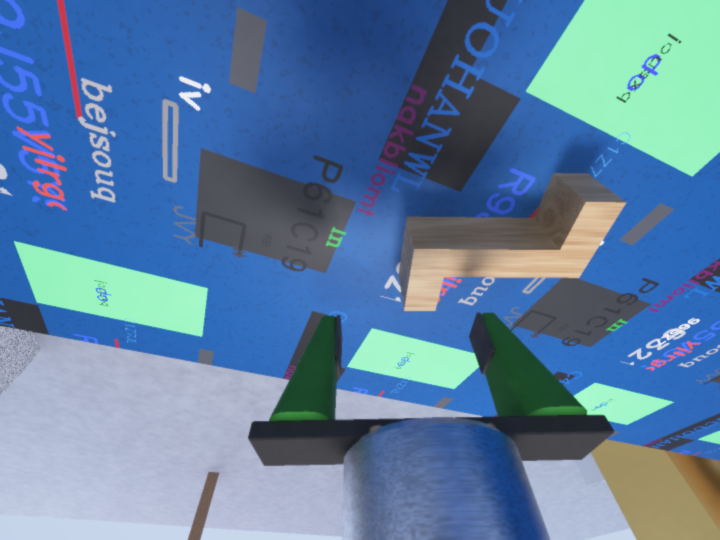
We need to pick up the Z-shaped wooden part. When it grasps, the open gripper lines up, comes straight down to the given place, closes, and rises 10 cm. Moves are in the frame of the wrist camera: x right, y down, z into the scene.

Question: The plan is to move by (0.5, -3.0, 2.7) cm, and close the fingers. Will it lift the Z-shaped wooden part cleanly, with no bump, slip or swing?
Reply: No.

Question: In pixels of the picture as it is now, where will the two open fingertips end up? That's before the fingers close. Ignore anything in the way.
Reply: (354, 264) and (465, 262)

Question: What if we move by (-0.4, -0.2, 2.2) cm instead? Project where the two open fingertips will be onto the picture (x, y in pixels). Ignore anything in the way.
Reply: (336, 316) and (450, 314)

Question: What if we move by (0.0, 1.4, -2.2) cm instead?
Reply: (338, 373) and (491, 370)
